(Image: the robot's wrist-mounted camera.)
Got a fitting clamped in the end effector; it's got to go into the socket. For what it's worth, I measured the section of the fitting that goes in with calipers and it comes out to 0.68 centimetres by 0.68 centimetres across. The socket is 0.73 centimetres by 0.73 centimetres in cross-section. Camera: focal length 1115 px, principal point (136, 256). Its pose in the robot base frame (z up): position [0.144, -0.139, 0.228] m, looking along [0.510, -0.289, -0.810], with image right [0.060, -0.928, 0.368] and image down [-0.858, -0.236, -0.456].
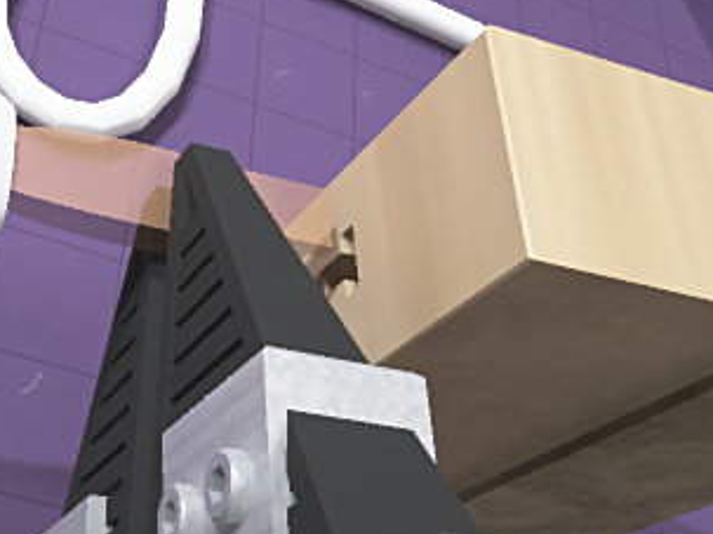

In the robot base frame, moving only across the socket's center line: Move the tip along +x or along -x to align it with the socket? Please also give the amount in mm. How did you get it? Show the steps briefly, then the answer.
Move toward the bottom of the picture ≈ 3.1 mm, along [-0.83, -0.05, -0.56]
Move to the far side ≈ -0.6 mm, along [0.55, 0.03, -0.83]
x: 3.1 × -0.83 + -0.6 × 0.55 = -2.9 mm
Answer: 2.9 mm -x
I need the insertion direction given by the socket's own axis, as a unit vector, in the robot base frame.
[0.05, -1.00, 0.00]
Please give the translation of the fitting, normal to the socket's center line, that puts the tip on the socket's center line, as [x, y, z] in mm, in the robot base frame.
[-3.0, -0.2, -1.2]
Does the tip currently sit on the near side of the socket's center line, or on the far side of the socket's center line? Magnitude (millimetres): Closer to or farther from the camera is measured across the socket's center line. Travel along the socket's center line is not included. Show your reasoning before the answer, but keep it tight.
Tip at (314, 234), socket at (337, 270)
Gap along the axis ≈ 3.2 mm
Pushed straight in, it lands at (341, 240)
Its miss has a component of 2.9 px to the far side
Scale that way ≈ 4.71 px/mm
Offset = 2.9 / 4.71 = 0.6 mm
Answer: 0.6 mm to the far side
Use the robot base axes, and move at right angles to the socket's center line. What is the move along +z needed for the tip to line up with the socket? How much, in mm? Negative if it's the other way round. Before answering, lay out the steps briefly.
Move toward the bottom of the picture ≈ 3.1 mm, along [-0.83, -0.05, -0.56]
Move to the far side ≈ -0.6 mm, along [0.55, 0.03, -0.83]
z: 3.1 × -0.56 + -0.6 × -0.83 = -1.2 mm
Answer: -1.2
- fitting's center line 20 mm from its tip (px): (132, 194)
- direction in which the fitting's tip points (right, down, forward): [0.93, 0.19, 0.32]
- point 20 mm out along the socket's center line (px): (157, 232)
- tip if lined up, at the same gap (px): (310, 265)
